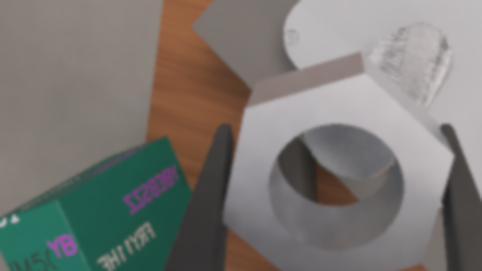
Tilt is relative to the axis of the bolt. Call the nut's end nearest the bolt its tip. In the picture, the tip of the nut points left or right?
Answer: left
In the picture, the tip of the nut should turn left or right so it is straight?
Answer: right
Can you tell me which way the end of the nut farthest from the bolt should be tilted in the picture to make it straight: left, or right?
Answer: Left
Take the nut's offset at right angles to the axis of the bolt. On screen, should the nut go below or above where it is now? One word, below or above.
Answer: above
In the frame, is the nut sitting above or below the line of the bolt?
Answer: Below
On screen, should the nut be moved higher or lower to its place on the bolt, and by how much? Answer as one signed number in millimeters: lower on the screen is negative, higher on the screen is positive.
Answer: +1.0 mm
